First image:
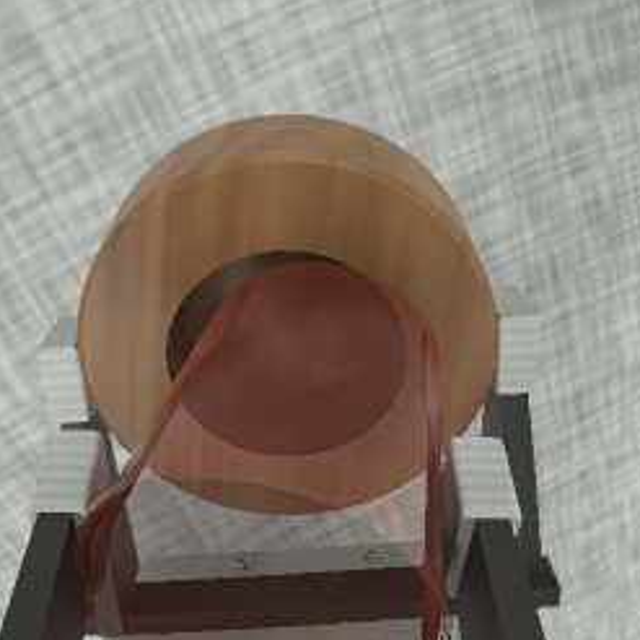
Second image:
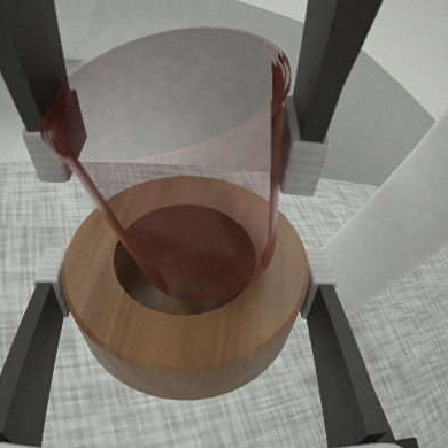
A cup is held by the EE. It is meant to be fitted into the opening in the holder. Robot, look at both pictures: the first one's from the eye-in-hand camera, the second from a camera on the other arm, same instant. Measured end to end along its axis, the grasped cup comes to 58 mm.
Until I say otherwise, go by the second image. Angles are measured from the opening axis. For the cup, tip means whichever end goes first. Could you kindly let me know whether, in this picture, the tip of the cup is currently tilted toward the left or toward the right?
The tip is tilted toward the right.

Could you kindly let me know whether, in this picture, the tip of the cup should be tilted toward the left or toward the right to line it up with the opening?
The tip should be tilted toward the left.

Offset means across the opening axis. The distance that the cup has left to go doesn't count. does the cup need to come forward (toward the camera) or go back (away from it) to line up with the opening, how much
forward, 1.6 mm

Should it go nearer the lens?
Yes

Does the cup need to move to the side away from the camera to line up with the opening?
No

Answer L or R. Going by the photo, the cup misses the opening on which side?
R

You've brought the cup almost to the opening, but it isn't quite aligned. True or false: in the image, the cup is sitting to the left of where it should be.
False

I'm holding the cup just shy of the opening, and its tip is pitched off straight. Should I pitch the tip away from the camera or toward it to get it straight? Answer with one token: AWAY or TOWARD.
TOWARD
